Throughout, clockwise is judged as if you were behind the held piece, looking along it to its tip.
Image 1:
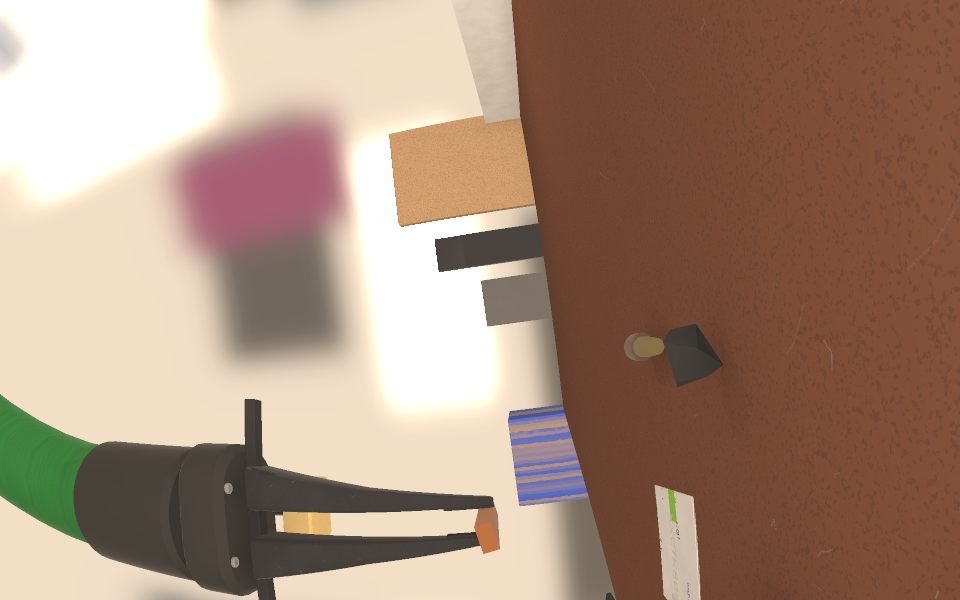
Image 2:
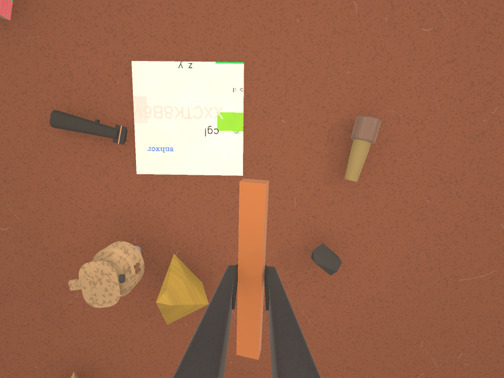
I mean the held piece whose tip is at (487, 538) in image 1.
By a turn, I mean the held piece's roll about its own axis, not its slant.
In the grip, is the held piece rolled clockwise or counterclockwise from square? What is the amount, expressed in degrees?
clockwise, 13°

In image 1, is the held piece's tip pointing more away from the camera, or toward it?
toward

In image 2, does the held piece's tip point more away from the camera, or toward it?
away
